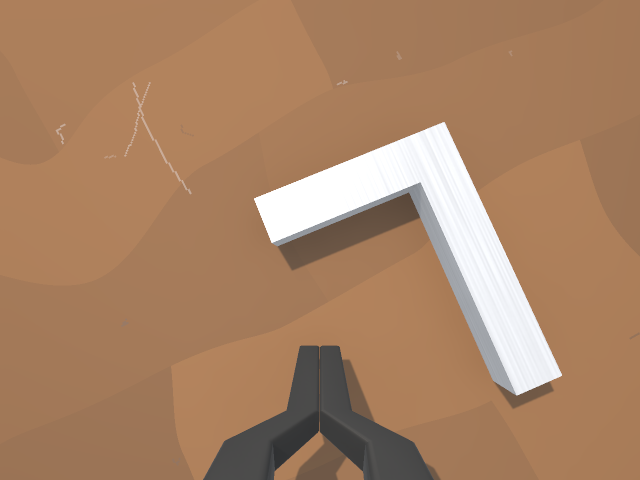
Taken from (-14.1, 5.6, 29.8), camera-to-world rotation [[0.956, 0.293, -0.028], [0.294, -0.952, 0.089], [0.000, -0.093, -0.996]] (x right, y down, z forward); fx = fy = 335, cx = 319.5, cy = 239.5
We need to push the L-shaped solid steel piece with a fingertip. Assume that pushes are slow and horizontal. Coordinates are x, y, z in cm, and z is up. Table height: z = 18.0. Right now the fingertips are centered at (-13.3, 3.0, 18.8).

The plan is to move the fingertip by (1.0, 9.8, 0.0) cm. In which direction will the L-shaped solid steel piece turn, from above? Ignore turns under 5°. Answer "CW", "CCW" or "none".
CW
